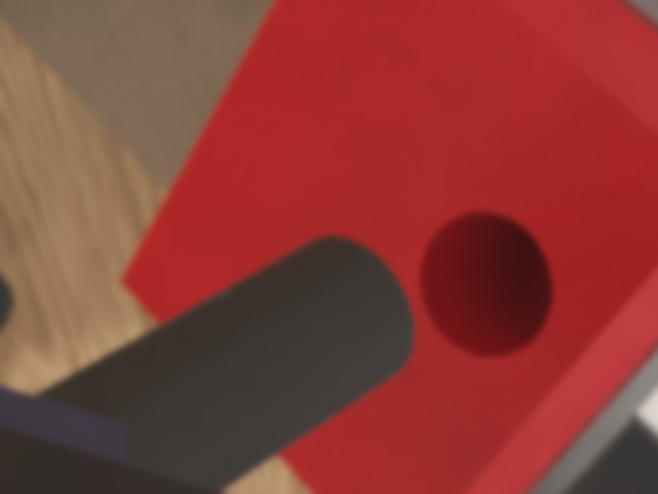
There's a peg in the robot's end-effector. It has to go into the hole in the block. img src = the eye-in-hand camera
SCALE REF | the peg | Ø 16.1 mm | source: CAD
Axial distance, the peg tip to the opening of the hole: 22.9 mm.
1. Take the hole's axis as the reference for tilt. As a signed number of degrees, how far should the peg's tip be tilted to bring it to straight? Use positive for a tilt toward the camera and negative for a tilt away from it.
-10°
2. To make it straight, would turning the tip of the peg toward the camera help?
No
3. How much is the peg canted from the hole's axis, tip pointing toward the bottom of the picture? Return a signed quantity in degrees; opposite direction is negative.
-10
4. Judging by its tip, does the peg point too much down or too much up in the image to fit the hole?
up
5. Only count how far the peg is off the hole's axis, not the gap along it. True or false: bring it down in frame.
True
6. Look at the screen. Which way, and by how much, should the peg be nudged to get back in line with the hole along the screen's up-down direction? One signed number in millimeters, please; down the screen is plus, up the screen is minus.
+2 mm
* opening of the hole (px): (484, 285)
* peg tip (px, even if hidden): (362, 302)
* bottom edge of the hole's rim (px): (506, 356)
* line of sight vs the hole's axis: 32 degrees
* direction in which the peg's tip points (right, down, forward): [0.73, -0.41, 0.55]
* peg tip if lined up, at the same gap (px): (367, 323)
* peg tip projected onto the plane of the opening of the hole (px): (479, 266)
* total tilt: 14 degrees
